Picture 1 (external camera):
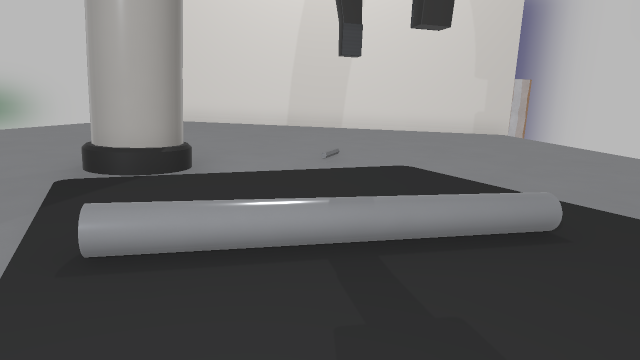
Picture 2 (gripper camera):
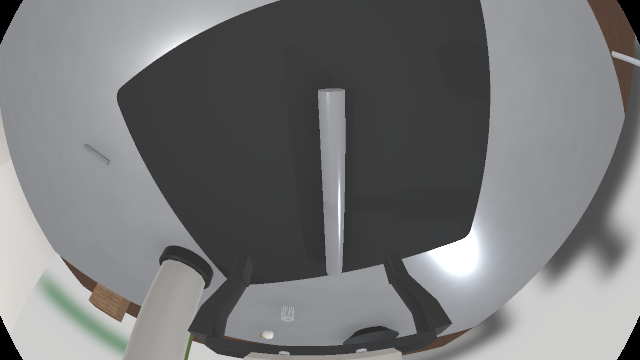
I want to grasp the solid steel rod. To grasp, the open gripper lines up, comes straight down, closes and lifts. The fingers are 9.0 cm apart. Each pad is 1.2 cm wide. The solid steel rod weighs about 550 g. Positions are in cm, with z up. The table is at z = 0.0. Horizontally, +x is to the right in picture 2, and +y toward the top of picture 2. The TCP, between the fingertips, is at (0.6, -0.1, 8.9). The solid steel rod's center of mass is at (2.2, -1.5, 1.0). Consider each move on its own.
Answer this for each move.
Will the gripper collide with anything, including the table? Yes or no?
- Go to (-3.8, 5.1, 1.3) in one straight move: Yes
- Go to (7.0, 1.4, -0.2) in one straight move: Yes
